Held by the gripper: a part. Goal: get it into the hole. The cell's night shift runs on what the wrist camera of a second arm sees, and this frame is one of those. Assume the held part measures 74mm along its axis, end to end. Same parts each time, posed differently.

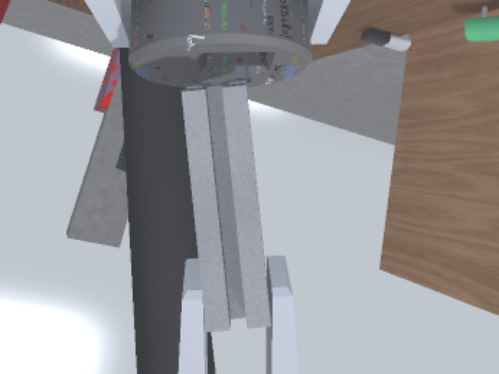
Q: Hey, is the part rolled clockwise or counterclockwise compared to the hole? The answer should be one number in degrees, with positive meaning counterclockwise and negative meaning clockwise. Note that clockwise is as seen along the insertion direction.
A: +4

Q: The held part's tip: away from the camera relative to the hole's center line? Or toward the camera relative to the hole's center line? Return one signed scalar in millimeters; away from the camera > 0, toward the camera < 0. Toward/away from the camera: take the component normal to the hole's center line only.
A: +0.4

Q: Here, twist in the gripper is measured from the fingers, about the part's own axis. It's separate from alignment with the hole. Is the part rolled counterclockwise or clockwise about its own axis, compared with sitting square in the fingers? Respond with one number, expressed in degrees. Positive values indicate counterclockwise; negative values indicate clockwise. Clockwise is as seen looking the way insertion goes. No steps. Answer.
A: +3

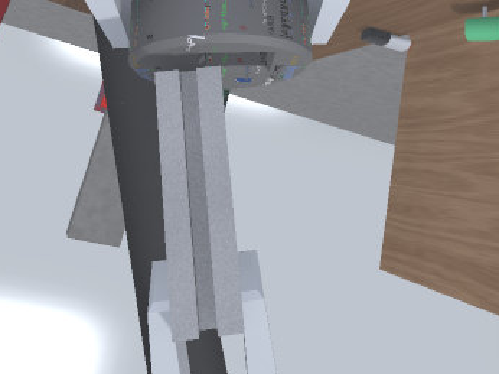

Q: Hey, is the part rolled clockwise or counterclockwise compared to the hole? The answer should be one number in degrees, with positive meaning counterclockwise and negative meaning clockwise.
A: 0

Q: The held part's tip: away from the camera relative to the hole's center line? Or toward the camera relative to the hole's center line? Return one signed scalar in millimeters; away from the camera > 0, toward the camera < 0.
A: -1.7

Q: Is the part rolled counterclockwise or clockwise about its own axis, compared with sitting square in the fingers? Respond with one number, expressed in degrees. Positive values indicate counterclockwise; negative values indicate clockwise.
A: 0

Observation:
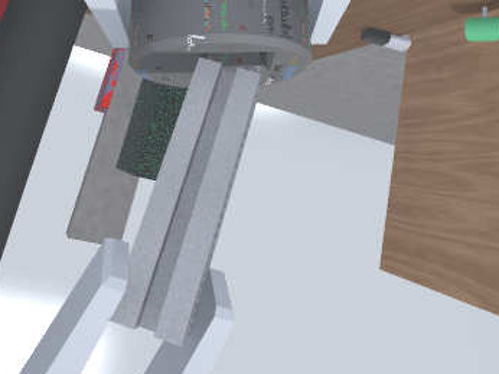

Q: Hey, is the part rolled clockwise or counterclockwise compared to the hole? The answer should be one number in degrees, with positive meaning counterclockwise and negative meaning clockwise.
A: +3

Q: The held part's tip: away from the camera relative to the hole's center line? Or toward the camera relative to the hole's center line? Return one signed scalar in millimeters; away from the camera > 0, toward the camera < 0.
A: +0.7

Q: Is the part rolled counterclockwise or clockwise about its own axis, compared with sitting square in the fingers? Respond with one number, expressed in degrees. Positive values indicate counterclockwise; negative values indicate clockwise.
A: +27

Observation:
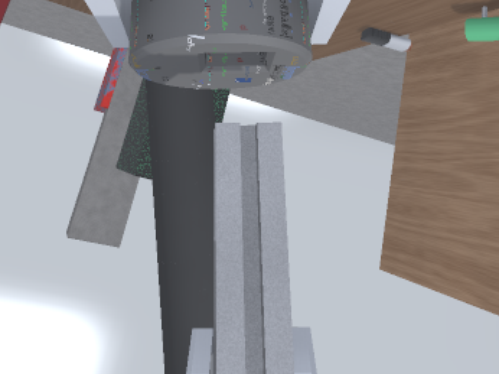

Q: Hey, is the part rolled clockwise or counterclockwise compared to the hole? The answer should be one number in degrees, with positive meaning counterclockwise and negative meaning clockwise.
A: -3

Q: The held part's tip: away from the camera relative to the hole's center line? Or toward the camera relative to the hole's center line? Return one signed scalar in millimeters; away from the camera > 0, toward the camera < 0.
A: +1.5

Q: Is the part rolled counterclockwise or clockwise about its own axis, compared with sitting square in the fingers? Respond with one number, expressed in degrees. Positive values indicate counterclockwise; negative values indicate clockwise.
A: -7

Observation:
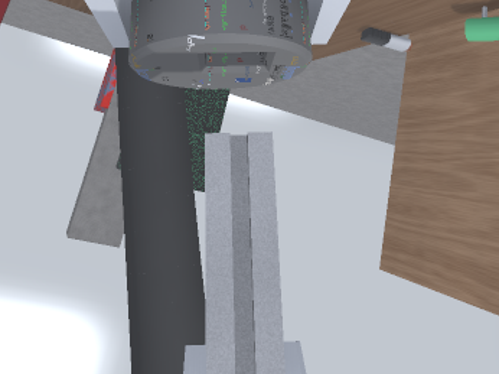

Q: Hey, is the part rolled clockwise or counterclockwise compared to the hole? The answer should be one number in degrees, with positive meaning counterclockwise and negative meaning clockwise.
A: 0

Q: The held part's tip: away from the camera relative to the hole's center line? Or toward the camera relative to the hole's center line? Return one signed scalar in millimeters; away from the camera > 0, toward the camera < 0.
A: 0.0

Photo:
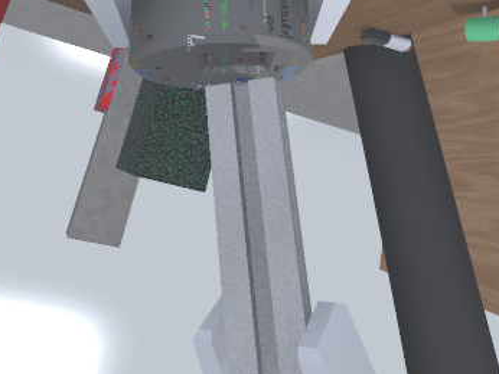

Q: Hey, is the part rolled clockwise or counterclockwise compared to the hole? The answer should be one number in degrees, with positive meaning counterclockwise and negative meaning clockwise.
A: +14

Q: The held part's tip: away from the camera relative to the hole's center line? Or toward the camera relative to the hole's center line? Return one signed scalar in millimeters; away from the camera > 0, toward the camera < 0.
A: -11.5

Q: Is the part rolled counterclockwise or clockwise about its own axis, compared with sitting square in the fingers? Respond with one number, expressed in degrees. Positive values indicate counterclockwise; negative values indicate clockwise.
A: -23

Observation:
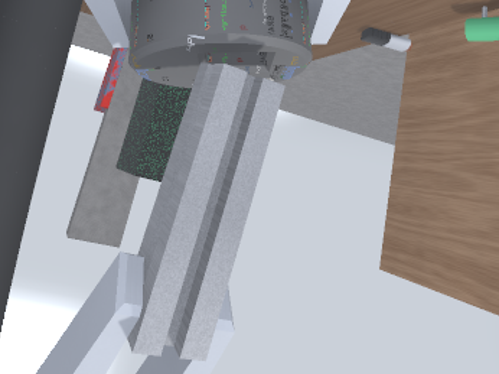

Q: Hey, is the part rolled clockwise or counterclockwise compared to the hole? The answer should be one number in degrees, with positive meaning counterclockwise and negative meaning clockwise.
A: -24

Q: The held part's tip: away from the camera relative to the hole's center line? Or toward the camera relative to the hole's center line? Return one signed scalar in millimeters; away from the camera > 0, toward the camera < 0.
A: -13.9

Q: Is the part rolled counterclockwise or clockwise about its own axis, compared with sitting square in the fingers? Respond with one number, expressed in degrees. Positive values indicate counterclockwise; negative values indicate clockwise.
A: -2

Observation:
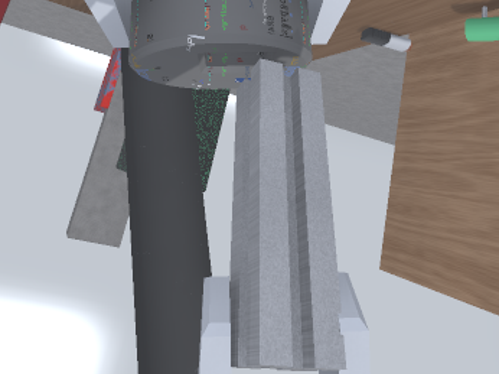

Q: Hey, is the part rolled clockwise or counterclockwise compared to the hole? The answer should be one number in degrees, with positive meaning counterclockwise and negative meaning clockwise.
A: -19

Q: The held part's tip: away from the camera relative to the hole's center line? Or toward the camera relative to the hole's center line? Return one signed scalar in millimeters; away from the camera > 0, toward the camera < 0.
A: -4.4

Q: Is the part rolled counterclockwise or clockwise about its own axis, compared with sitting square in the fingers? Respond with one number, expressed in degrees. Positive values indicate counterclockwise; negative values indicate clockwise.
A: -19
